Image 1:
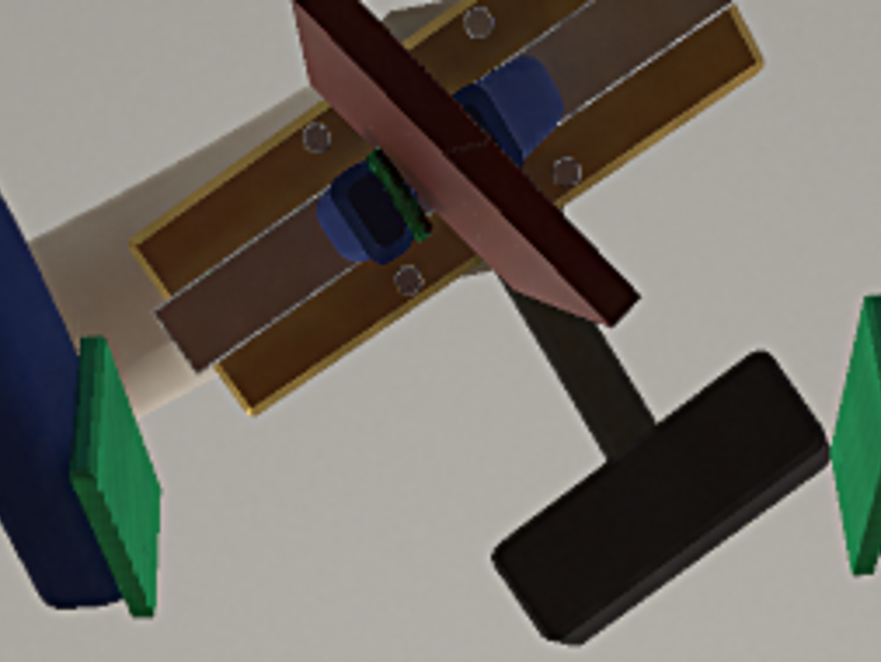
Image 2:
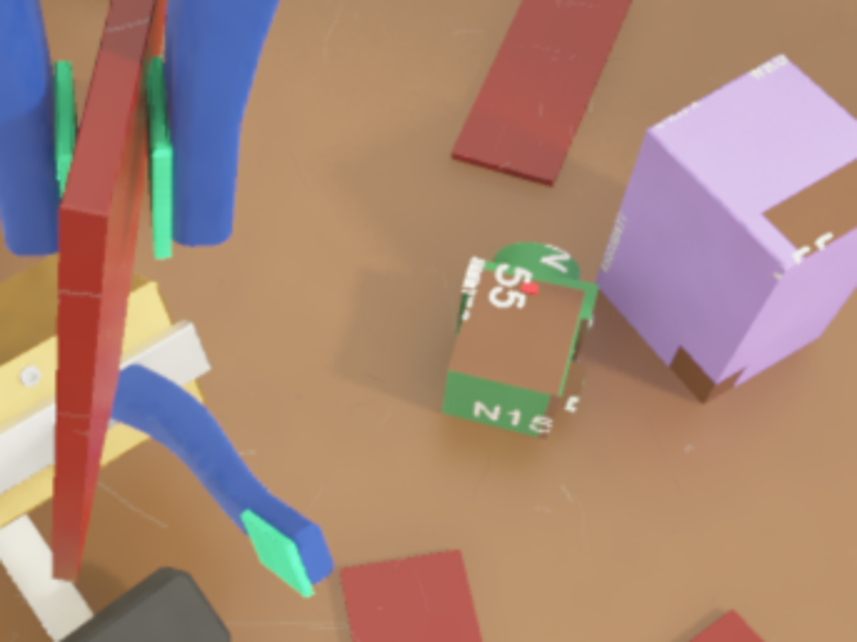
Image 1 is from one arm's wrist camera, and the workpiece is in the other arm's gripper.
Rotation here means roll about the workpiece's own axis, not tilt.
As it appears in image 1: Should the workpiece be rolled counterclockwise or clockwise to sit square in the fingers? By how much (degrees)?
clockwise, 13°
